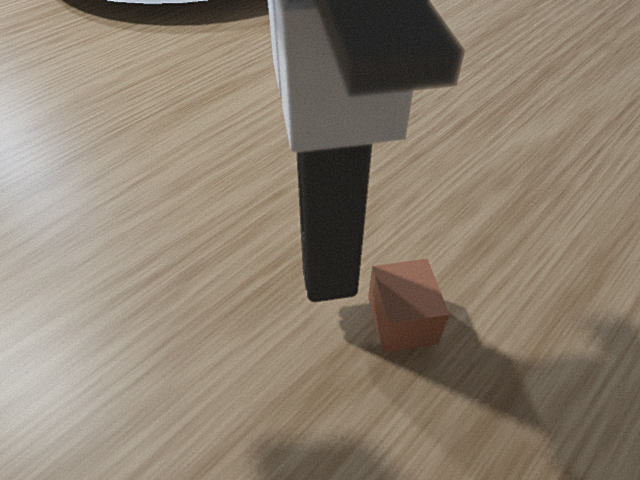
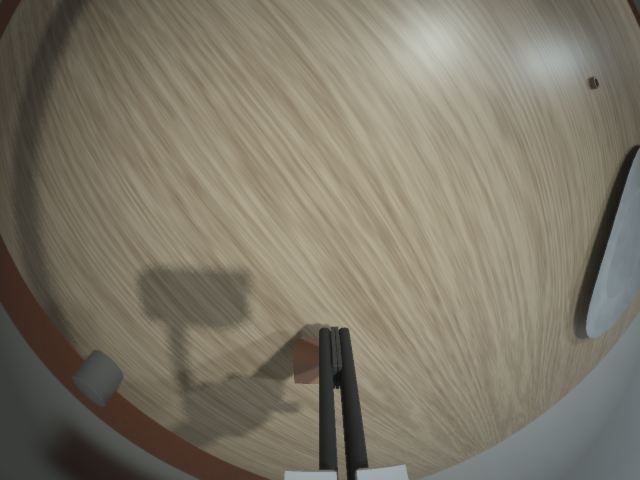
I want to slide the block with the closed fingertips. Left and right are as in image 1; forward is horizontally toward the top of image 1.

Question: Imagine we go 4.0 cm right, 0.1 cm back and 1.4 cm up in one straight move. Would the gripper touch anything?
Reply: Yes
